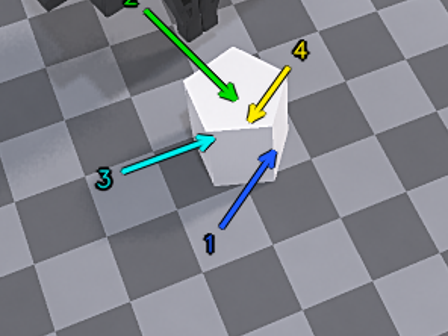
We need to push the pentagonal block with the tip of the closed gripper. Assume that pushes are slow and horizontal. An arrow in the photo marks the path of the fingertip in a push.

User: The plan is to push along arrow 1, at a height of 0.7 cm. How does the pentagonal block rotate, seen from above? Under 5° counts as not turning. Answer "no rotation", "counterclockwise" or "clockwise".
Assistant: counterclockwise
